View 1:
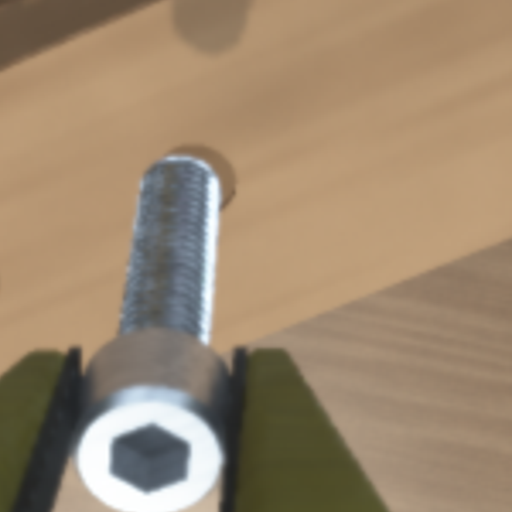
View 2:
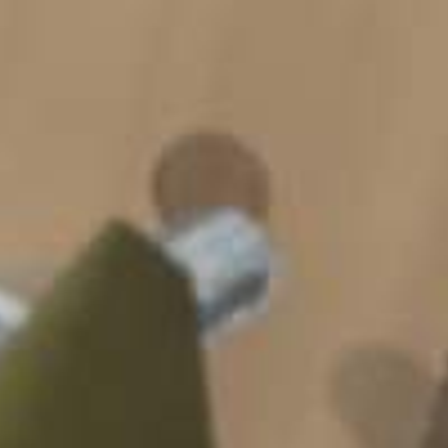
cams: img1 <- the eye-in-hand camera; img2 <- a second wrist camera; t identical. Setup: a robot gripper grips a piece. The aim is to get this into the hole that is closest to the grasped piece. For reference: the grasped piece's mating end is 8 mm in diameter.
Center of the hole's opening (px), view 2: (211, 191)
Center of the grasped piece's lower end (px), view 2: (224, 264)
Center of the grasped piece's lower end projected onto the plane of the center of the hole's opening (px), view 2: (262, 237)
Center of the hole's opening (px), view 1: (195, 181)

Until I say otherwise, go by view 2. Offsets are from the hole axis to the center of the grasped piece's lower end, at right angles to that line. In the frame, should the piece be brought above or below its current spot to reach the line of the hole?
Above
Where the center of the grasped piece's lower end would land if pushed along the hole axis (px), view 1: (191, 140)
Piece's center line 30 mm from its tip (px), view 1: (155, 405)
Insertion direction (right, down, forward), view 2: [0.13, -0.26, 0.96]
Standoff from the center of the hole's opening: 9.2 mm
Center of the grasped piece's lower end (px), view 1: (180, 187)
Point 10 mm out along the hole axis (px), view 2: (166, 218)
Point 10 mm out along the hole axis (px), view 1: (182, 235)

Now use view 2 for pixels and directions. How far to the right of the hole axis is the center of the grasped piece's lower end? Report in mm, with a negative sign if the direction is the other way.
3.6

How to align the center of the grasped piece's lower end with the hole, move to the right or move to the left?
Left
